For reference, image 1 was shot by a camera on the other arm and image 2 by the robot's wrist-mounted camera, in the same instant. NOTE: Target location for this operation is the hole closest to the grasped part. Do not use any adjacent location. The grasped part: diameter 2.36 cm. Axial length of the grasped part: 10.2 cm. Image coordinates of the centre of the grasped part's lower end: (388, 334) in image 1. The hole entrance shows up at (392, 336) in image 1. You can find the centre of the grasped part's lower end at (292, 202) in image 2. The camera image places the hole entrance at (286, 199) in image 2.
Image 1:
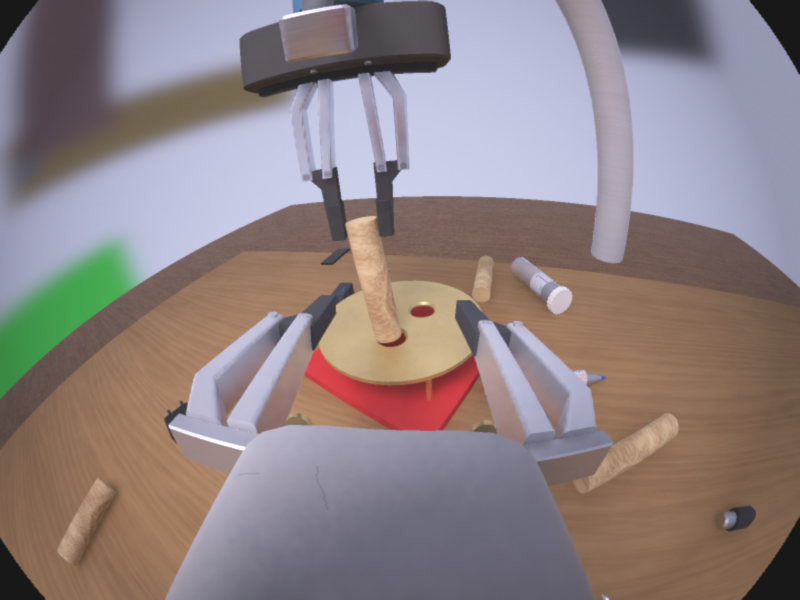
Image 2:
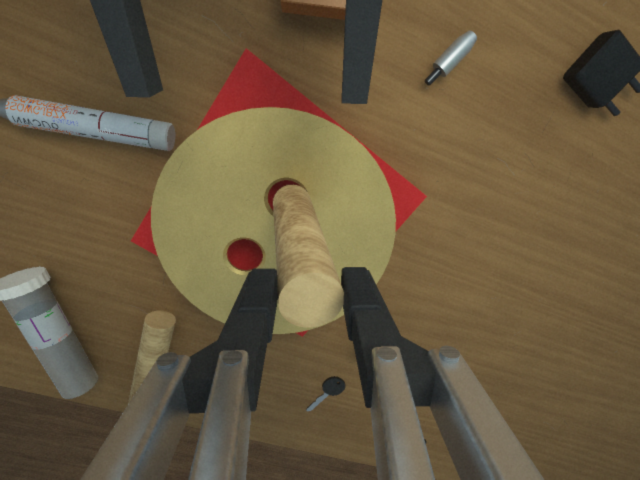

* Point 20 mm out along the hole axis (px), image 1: (389, 318)
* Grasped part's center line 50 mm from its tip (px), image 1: (375, 283)
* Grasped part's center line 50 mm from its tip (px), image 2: (299, 237)
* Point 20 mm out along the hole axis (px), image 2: (285, 209)
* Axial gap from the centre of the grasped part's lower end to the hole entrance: 1.2 mm
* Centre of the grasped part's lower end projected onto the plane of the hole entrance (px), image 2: (292, 202)
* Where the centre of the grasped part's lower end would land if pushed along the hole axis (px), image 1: (388, 335)
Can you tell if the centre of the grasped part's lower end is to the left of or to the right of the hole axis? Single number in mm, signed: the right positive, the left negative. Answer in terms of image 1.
-3.2
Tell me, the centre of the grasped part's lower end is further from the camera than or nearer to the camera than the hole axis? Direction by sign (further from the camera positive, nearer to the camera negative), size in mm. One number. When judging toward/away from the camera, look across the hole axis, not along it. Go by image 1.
2.1
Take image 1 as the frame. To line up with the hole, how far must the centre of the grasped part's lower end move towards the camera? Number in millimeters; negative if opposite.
2.1
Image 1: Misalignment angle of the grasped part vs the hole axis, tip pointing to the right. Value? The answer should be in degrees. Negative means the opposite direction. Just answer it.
4
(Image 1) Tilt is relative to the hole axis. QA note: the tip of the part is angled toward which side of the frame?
Right
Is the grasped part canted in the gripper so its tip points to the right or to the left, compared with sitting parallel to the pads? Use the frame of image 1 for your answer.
Right
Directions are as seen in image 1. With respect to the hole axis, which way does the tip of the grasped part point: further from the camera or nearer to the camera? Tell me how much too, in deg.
Nearer, 3 degrees
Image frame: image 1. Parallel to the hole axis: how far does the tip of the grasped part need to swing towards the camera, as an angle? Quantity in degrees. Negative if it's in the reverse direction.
-3
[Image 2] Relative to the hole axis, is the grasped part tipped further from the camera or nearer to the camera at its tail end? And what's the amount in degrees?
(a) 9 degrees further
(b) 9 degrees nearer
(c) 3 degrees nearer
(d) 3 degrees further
d
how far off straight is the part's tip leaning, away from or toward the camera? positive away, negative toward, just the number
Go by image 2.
-3°
